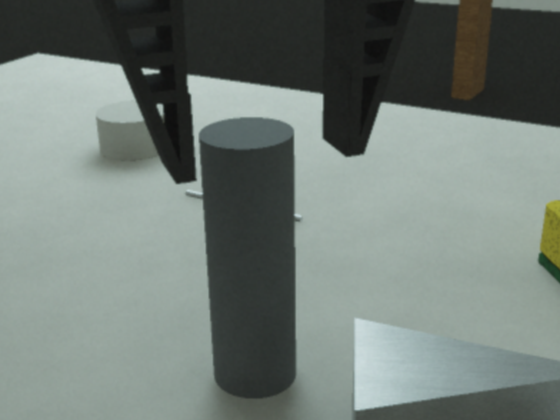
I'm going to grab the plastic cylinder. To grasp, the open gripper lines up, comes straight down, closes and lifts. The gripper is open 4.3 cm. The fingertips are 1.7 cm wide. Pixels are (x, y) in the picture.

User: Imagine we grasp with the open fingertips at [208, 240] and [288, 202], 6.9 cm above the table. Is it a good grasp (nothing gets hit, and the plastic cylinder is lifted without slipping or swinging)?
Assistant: Yes
